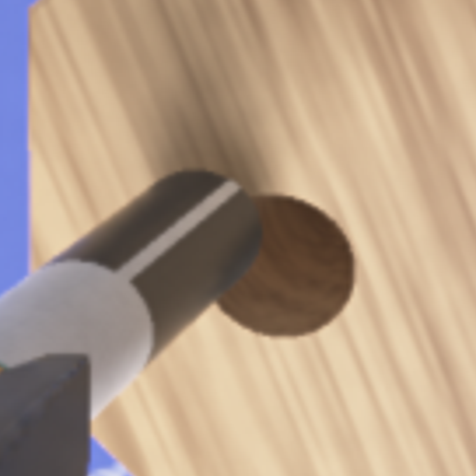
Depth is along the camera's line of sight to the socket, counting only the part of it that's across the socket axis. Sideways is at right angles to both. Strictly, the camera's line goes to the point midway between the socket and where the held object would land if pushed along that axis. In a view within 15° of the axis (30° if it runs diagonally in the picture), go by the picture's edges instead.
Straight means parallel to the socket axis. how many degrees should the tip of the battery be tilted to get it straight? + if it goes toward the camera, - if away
+3°

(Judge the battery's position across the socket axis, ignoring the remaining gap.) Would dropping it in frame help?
Yes

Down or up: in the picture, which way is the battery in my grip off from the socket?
up

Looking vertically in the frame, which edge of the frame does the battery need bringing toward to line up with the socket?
The bottom edge
